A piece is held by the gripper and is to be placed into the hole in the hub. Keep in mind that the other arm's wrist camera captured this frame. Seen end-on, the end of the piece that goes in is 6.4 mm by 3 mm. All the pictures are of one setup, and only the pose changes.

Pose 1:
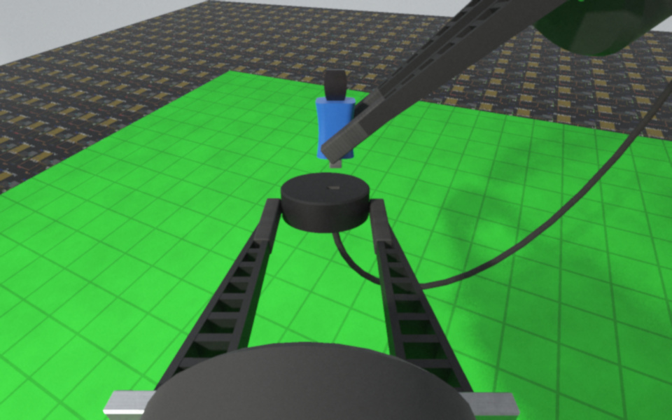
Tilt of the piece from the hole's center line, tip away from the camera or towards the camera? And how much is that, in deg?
away, 4 degrees

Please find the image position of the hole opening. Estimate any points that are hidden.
(333, 187)

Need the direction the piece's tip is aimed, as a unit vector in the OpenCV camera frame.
[0.00, 0.88, 0.47]

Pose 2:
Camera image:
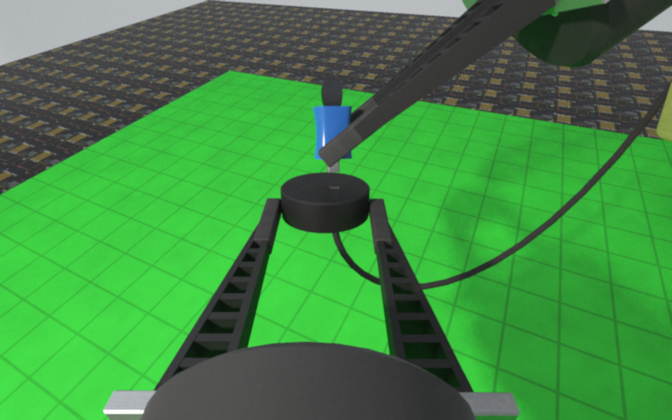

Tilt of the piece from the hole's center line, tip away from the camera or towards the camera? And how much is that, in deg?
towards, 12 degrees

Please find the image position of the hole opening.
(333, 187)

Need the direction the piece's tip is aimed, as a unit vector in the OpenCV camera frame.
[0.01, 0.97, 0.23]

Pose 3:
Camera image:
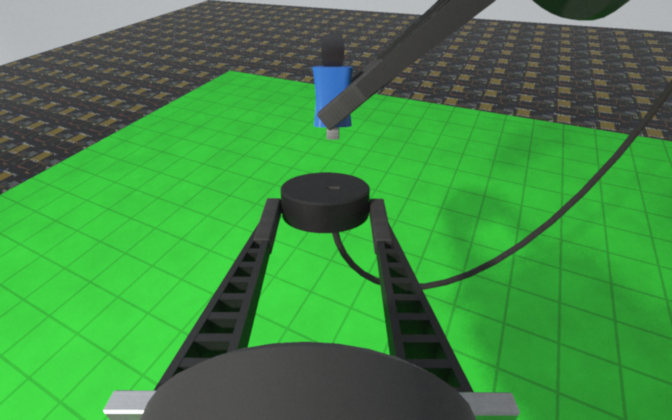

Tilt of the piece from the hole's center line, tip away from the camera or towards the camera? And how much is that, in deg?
0 degrees

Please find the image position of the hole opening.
(333, 187)

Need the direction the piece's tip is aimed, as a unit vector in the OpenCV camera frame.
[0.00, 0.91, 0.42]

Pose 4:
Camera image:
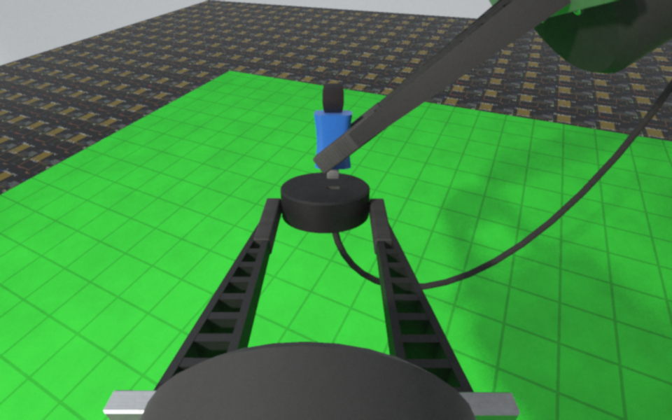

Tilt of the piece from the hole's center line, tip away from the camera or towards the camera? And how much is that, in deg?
0 degrees

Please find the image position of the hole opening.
(333, 187)

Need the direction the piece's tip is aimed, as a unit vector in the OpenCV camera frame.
[-0.01, 0.91, 0.42]

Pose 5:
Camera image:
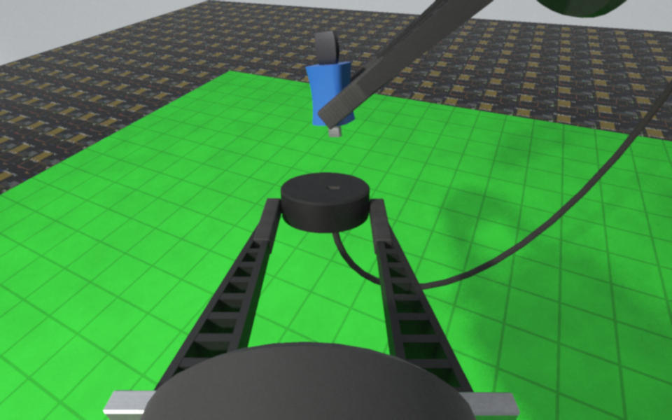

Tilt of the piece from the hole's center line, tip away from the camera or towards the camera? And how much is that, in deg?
away, 2 degrees

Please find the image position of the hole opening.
(333, 187)

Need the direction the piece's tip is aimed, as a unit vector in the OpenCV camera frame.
[0.09, 0.89, 0.44]

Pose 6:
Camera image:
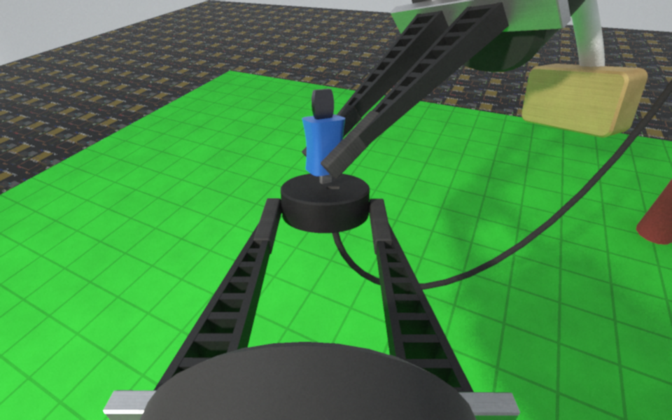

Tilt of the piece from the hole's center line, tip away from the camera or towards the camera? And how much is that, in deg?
away, 2 degrees

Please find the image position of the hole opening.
(333, 187)

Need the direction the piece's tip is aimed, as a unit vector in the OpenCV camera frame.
[0.02, 0.90, 0.44]

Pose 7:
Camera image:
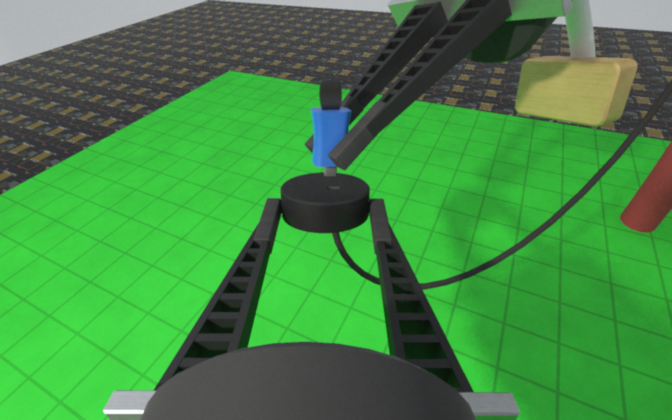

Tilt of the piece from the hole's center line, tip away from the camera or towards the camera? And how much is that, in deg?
0 degrees

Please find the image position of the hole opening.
(333, 187)

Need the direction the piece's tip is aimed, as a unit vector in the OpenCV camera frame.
[-0.01, 0.91, 0.42]

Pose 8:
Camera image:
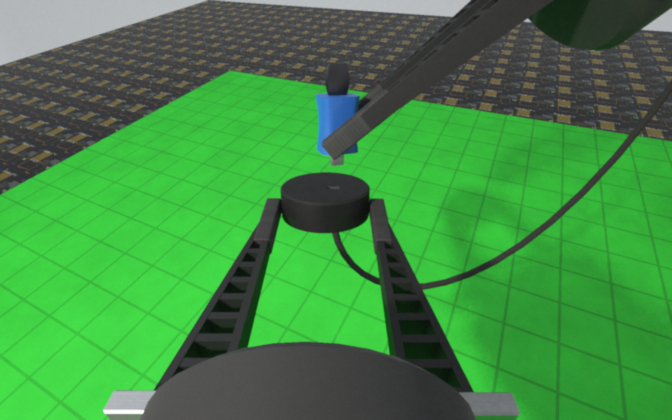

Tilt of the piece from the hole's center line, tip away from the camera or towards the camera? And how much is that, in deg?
0 degrees

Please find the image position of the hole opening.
(333, 187)

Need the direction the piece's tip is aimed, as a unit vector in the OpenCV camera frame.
[0.00, 0.91, 0.42]
